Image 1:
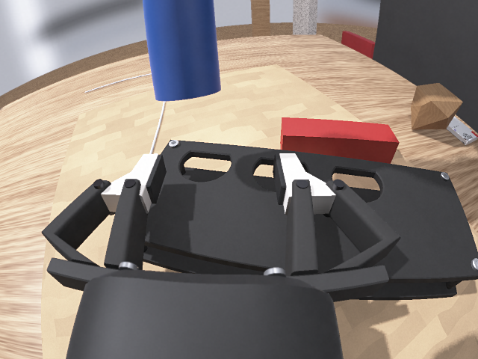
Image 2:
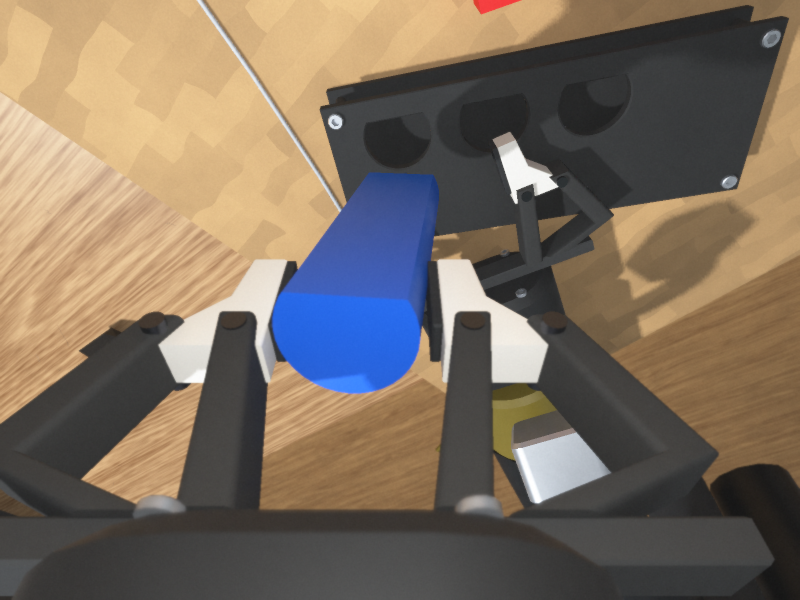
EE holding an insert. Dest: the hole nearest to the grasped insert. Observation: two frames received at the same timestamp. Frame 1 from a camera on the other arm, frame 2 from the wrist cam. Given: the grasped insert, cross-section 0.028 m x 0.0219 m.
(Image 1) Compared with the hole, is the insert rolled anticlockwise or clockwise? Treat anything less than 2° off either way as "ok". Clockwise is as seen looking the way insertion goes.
Clockwise
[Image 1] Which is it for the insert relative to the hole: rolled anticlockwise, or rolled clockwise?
Clockwise
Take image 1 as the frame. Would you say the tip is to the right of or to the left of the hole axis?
Left
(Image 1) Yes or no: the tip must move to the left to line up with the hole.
No
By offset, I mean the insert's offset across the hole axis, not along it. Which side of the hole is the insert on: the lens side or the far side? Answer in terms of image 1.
the lens side
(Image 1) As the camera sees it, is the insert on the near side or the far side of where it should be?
the near side
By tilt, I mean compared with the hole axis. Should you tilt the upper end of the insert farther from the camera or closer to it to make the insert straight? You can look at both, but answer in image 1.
closer
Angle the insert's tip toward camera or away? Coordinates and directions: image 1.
away
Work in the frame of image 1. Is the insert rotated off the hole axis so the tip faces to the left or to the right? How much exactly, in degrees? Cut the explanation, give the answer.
Left, 3°
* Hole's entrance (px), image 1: x=205, y=162
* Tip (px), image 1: x=188, y=92
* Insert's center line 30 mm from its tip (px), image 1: x=180, y=22
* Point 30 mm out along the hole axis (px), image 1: x=195, y=113
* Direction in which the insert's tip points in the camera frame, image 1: [0.07, 0.86, 0.50]
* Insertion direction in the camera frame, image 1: [0.06, 0.72, 0.70]
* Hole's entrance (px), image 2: x=398, y=137
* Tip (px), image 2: x=400, y=195
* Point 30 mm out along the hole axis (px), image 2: x=397, y=169
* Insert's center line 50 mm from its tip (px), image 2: x=380, y=245
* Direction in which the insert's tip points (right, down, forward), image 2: [0.11, -0.46, 0.88]
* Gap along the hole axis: 43 mm
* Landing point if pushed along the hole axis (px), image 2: x=400, y=147
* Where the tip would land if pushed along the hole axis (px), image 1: x=202, y=167
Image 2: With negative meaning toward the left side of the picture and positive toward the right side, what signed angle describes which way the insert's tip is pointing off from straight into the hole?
+6°
